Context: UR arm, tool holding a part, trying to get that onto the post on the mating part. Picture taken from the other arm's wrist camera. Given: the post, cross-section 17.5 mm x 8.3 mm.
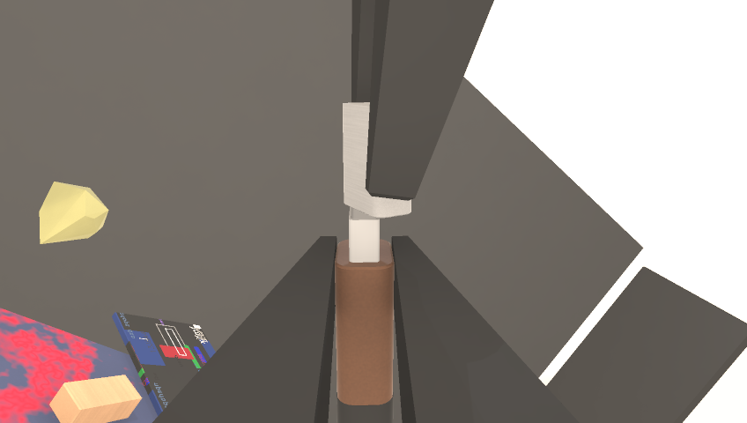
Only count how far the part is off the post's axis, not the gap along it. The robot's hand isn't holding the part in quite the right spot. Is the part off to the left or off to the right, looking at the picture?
It's off to the right.

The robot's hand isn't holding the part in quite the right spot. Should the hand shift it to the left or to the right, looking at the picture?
It should shift it to the left.
